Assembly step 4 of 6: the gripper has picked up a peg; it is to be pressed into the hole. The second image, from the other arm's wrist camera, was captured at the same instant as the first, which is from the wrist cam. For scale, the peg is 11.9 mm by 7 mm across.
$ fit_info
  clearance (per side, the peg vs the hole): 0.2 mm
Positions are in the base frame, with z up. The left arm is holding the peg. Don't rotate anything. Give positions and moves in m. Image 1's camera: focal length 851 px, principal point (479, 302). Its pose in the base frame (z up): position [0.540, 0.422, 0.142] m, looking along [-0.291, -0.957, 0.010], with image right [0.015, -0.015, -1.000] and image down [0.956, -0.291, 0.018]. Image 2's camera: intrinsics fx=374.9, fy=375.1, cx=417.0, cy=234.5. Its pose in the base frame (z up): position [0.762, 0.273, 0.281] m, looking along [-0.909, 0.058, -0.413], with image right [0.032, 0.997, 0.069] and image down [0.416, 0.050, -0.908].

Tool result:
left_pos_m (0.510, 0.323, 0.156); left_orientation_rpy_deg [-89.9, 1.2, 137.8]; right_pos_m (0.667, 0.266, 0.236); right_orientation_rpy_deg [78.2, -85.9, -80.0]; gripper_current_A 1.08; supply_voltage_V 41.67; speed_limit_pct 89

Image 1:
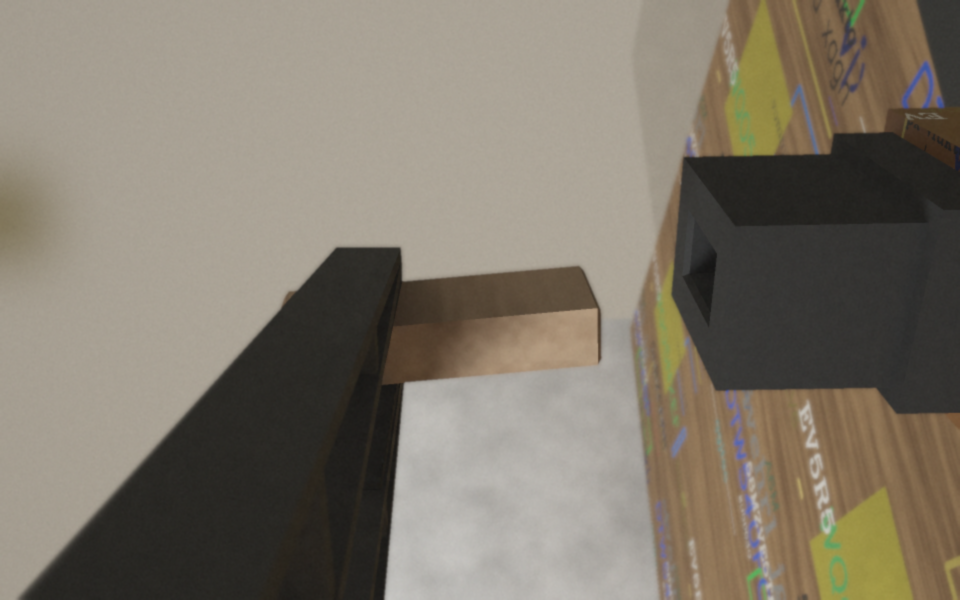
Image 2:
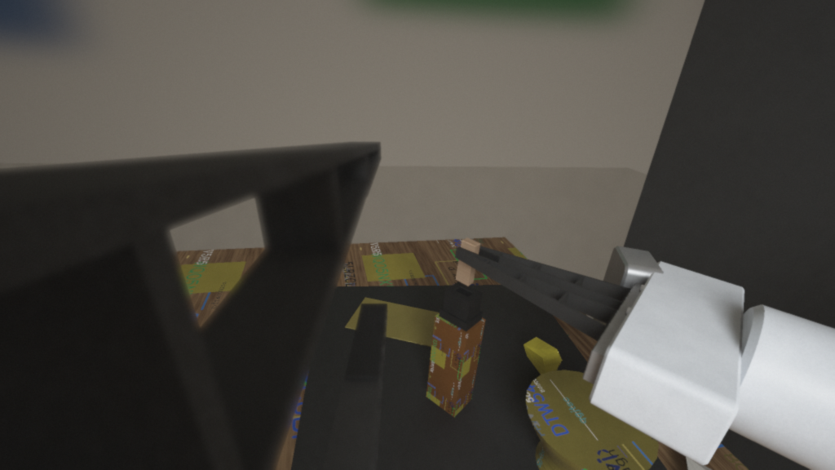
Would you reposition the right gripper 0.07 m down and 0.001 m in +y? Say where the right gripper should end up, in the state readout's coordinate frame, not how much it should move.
(0.667, 0.267, 0.166)
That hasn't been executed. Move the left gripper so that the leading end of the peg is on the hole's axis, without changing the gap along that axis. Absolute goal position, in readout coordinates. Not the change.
(0.505, 0.325, 0.156)
